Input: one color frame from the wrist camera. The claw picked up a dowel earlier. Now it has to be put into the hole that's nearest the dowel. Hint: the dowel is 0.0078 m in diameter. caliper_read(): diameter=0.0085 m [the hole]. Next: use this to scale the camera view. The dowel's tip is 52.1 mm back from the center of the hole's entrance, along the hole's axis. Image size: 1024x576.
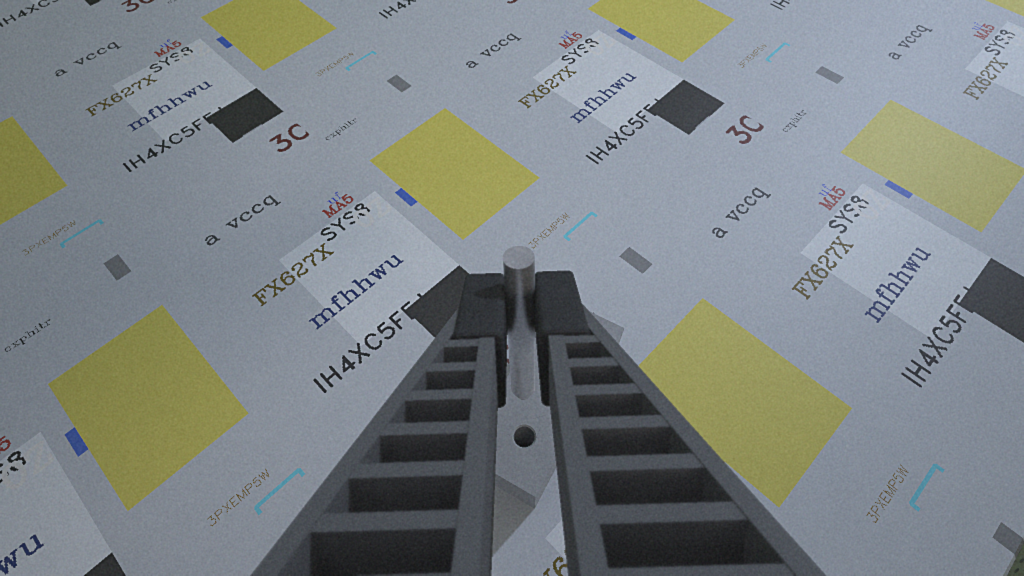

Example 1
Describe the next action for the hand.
Swing the dowel's back end 12° toward the viewer, pivoting on its tip. Move the dowel 1 mm away from the viewer. Then push it straight in.
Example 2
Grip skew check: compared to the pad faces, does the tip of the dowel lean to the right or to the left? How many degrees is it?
0°
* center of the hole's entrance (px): [524, 436]
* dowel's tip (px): [523, 394]
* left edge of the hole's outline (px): [513, 436]
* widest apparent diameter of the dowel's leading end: 12 px
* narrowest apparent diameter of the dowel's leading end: 10 px
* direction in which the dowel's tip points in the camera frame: [0.03, 0.66, 0.75]
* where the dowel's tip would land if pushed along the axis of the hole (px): [524, 438]
